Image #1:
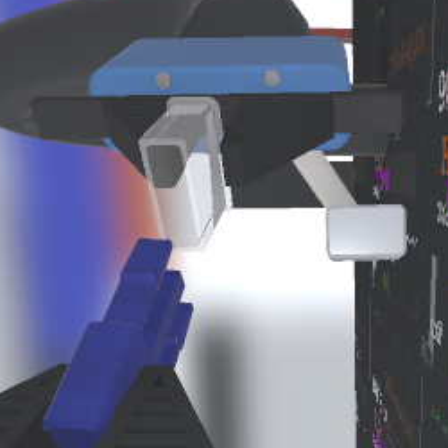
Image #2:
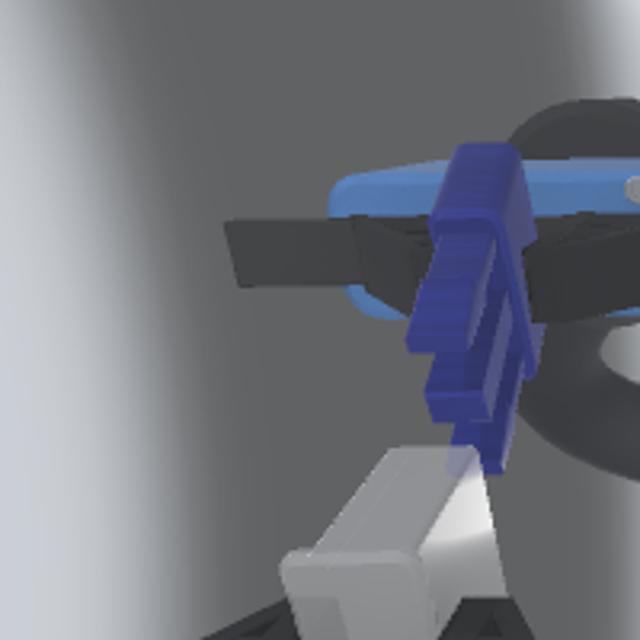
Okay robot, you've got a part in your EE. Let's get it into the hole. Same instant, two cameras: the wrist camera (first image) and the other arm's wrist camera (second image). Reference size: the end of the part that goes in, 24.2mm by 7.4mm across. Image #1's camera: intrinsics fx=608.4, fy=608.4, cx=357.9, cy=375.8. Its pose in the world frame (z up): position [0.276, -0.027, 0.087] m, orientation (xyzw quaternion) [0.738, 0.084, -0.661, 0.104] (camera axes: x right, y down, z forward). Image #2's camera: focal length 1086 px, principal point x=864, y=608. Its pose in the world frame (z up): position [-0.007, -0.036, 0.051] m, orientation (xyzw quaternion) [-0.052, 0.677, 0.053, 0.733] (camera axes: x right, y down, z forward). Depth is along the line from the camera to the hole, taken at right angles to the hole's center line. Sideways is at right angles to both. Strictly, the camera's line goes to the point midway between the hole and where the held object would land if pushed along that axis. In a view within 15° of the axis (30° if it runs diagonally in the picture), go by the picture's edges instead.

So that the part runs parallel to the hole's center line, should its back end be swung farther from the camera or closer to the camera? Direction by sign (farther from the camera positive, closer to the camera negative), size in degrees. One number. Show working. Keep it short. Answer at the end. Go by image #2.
Tip at x=456, y=409
30 mm back along its center line: x=487, y=291
If it were straight, that would be at x=506, y=337
The difference has a component of 31.4 px closer to the camera
At about 6.2 px/mm, that's 31.4 / 6.2 = 5.1 mm
Its back end leans asin(5.1 / 30) = 10° that way, so its tip points farther from the camera
=> 10
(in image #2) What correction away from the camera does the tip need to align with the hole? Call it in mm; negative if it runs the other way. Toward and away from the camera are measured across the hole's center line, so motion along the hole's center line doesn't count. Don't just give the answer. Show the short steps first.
Image #2: tip at x=456, y=409, hole at x=455, y=547
Image #1: tip at x=167, y=276, hole at x=173, y=198
Let g be the gap along the axis, d the offset away from image #2's camera, and s the offset to the right in image #2
s ≈ -8.3 mm
In image #2 it looks 16.0 mm out along the axis: 0.54 g - 0.84 d - 0.04 s = 16.0
In image #1 it looks 8.2 mm across the axis (right is positive): -0.98 d + 0.22 s = 8.2
Solving: g = 13.1 mm, d = -10.2 mm
=> 10.2
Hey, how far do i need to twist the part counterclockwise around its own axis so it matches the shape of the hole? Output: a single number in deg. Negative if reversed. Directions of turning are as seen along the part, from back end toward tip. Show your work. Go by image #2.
Across its tip, its midline runs from x=427, y=411 to x=486, y=408
Matched to the hole, that would run from x=427, y=411 to x=486, y=408
So it's rolled about 0°
=> 0
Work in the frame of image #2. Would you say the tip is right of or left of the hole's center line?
Left
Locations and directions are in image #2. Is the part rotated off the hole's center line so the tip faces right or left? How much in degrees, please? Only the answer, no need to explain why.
11° right
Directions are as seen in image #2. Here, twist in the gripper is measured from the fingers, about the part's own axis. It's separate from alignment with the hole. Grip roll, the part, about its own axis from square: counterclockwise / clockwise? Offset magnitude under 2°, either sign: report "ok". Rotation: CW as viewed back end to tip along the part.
ok
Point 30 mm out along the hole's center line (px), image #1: x=132, y=258
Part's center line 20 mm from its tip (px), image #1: x=143, y=342
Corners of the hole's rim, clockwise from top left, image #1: x=144, y=144, x=180, y=144, x=199, y=247, x=167, y=246
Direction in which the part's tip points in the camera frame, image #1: [0.07, -0.79, 0.61]
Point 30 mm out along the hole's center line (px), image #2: x=506, y=451
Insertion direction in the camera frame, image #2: [0.06, 0.52, -0.85]
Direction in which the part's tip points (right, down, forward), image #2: [0.11, 0.71, -0.69]
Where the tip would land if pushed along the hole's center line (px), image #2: x=428, y=450
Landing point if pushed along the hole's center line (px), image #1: x=181, y=250
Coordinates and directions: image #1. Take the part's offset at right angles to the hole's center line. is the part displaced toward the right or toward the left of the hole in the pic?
toward the right
